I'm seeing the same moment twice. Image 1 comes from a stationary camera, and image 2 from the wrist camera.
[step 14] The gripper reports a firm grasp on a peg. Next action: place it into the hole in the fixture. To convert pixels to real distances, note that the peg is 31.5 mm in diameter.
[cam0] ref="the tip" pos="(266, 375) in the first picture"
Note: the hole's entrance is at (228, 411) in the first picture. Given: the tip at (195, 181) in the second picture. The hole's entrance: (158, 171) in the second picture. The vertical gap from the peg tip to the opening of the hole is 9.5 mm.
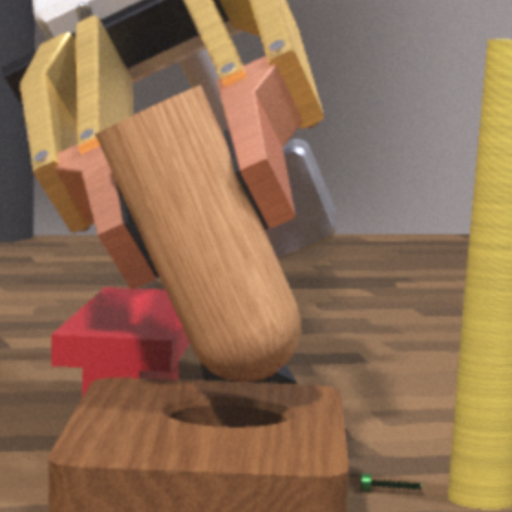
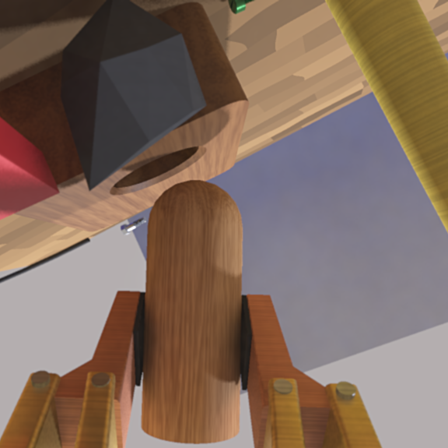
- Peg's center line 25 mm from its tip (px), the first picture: (230, 294)
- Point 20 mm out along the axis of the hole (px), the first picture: (230, 340)
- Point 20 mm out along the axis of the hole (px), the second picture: (182, 223)
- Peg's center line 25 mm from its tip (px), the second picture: (194, 256)
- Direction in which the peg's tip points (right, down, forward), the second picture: [0.03, -1.00, 0.08]
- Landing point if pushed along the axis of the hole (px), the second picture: (184, 156)
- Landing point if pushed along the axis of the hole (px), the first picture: (265, 408)
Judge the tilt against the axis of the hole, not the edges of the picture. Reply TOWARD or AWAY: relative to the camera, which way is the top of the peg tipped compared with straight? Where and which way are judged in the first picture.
AWAY
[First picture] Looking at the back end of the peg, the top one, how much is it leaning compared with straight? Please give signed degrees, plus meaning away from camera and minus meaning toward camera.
+2°
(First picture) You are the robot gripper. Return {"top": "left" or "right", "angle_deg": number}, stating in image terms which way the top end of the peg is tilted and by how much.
{"top": "left", "angle_deg": 26}
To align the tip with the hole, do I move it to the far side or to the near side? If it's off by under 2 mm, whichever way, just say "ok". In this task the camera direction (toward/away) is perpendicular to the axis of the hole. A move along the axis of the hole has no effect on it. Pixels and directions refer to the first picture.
Near side
